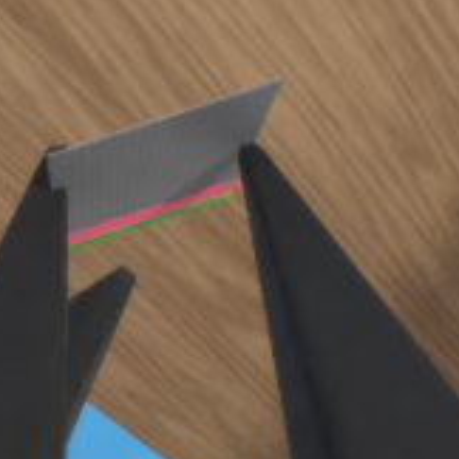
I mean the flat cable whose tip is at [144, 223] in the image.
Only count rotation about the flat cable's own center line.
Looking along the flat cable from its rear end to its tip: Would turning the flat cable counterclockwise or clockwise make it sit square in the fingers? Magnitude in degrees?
clockwise, 18°
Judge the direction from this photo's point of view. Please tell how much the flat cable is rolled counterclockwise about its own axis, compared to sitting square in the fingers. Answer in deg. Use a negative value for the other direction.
18
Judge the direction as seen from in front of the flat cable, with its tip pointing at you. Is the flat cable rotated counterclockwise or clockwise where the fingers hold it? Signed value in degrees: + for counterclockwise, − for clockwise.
-18
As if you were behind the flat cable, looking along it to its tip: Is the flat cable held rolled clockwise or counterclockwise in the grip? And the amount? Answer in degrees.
counterclockwise, 18°
